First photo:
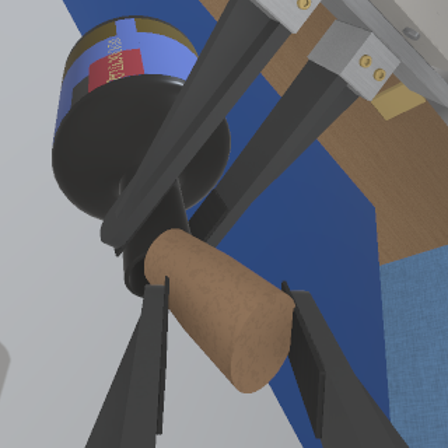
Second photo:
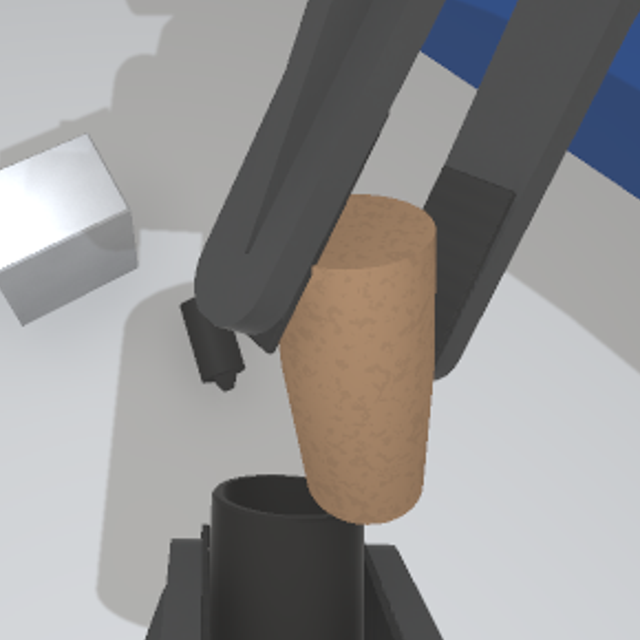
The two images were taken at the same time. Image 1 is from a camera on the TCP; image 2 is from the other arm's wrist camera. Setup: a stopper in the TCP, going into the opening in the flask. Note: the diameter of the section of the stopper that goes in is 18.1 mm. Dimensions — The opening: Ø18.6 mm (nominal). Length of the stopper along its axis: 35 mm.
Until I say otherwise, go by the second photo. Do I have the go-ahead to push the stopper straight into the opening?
Not yet. Swing the stopper's rear end 5 degrees right and 31 degrees away from the camera, pivoting on its leading end. Shift the stopper 10 mm left and 9 mm away from the camera. Then slide it straight in.
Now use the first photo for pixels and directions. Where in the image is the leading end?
(167, 256)
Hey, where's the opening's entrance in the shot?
(161, 274)
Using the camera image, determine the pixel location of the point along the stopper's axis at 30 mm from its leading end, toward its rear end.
(249, 328)
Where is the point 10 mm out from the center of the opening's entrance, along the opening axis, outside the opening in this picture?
(166, 309)
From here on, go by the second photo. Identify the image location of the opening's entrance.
(287, 494)
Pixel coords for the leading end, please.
(364, 475)
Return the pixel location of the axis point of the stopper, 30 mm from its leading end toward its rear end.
(350, 263)
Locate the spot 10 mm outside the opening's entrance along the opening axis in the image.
(289, 416)
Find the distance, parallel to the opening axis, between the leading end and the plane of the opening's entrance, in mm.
5 mm
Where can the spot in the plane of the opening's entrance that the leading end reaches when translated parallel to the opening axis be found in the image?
(363, 521)
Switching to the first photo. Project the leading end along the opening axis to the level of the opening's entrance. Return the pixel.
(165, 240)
